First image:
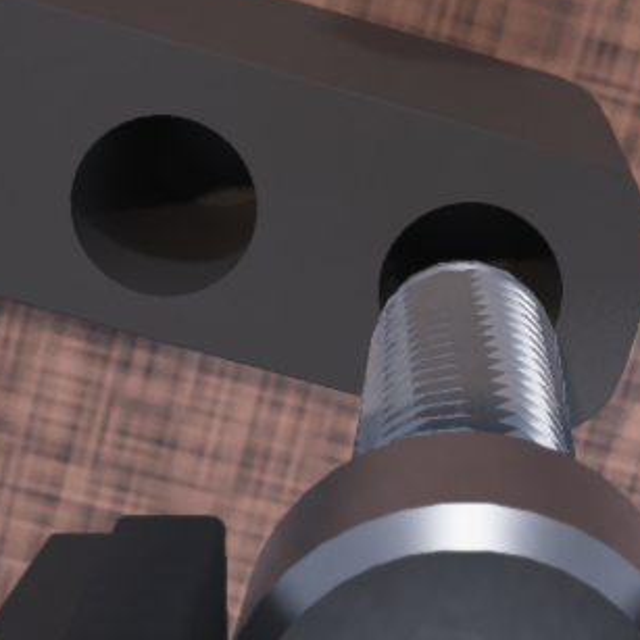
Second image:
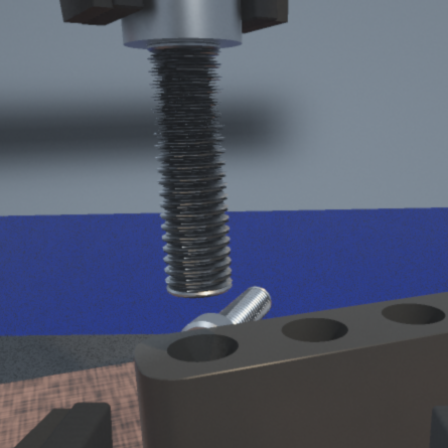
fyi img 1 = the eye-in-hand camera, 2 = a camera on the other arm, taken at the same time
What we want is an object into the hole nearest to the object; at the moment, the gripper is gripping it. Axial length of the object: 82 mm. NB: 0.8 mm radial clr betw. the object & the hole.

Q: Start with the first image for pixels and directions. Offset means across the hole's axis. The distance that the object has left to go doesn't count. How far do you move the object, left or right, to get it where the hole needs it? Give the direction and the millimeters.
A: 0.7 mm right

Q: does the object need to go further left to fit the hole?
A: no

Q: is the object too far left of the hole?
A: yes

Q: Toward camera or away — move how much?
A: 1.1 mm toward the camera.

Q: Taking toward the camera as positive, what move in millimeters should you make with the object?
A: 1.1 mm
